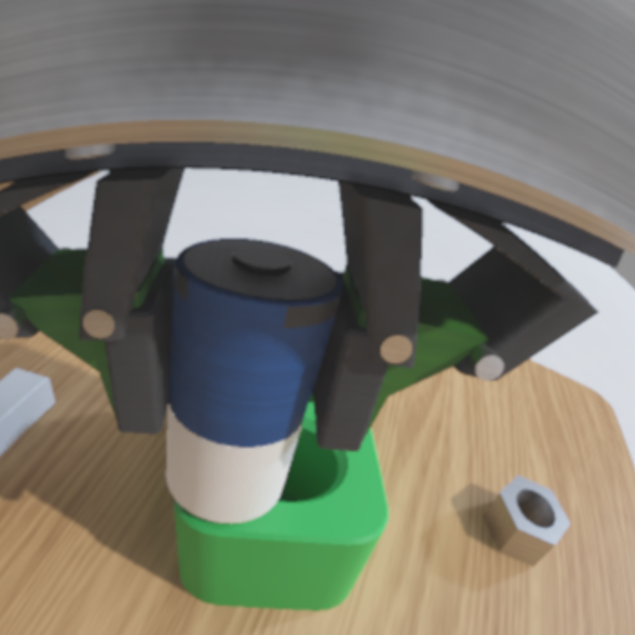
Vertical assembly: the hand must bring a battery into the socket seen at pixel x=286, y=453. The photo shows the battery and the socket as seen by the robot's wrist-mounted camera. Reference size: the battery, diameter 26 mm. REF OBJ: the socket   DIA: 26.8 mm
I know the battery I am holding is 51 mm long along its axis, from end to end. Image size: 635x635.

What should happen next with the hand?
Swing the battery's top 4° to the left, pivoting on its bottom. Move the battery 13.4 mm to the right and 10.8 mm away from the viewer. Then push it straight in.
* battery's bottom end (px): [224, 476]
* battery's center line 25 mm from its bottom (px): [239, 388]
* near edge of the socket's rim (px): [282, 495]
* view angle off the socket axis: 46°
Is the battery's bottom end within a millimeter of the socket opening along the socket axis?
yes
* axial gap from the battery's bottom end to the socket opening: 1.0 mm
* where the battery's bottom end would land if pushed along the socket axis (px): [224, 479]
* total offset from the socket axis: 17.2 mm
